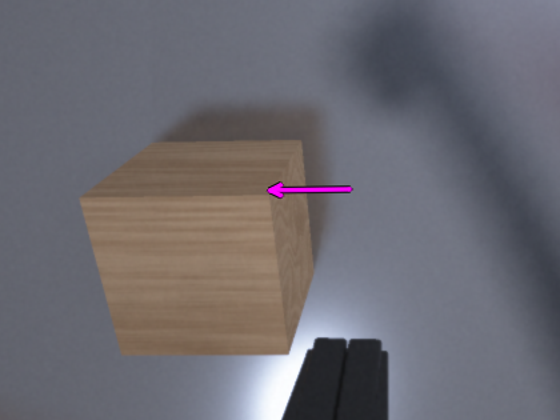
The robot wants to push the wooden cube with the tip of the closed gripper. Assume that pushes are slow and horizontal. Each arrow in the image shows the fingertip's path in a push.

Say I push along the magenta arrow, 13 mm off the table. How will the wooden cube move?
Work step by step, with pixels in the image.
The push goes from (349, 189) to (270, 190).
In the image, it goes mostly left.
The center of mass is at (216, 241). Projected to the push's height, it's at (226, 226).
The push's line passes above the center of mass.
Pushing left, above the center of mass, turns it counterclockwise.
Answer: It slides, and turns counterclockwise by about 10° (seen from above).
